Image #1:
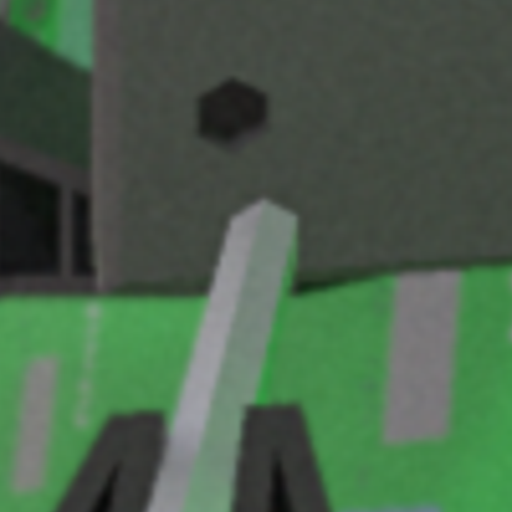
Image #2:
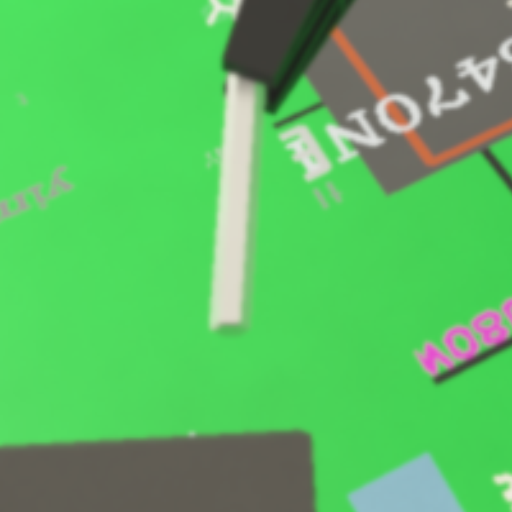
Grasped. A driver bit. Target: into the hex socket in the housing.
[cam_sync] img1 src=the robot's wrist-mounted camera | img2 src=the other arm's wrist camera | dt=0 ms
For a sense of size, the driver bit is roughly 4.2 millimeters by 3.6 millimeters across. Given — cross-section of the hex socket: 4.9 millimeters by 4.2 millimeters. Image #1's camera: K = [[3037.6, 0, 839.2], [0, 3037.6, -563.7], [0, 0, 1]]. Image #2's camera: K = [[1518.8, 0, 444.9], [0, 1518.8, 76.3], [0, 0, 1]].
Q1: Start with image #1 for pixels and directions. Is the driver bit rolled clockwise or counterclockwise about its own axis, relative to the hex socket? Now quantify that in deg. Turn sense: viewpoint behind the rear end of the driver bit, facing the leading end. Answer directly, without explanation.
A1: Counterclockwise, 2 degrees

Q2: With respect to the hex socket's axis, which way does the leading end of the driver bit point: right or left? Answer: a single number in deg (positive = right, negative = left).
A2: +11

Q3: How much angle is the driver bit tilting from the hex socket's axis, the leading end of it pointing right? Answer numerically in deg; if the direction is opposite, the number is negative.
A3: +11

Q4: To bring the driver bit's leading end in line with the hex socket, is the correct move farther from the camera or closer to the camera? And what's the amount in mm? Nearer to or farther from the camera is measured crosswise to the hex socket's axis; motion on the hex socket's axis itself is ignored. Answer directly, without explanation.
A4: Closer, 2.9 mm

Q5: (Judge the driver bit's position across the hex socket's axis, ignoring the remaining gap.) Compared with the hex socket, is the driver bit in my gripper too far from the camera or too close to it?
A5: It's too far from the camera.

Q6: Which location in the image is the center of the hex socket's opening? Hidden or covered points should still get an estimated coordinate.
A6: [232, 115]

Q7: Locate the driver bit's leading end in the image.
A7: [265, 233]

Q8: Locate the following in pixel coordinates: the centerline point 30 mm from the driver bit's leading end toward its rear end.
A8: [206, 467]

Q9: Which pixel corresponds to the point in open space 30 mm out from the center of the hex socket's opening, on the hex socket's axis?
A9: [277, 264]

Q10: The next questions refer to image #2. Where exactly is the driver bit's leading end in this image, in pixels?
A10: [229, 330]

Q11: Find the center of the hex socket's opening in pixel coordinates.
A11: [197, 467]

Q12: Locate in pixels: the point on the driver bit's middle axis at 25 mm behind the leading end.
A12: [244, 115]

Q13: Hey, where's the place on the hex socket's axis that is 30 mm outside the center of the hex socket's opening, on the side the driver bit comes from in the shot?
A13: [204, 208]

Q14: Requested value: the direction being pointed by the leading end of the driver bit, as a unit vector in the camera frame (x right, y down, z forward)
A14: [0.01, 0.87, -0.50]

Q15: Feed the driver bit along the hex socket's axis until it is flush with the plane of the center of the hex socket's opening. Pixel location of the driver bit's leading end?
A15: [228, 469]

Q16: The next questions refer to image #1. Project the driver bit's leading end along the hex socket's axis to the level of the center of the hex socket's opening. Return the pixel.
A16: [244, 160]

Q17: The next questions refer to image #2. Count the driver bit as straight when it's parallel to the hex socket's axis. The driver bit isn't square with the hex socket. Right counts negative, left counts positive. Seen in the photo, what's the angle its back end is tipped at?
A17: -3°

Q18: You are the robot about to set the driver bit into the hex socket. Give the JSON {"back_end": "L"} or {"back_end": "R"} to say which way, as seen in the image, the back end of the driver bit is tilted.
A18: {"back_end": "R"}

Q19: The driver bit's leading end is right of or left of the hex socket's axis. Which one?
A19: Right

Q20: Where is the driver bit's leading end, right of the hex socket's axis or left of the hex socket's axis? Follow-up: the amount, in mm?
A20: Right, 2.9 mm
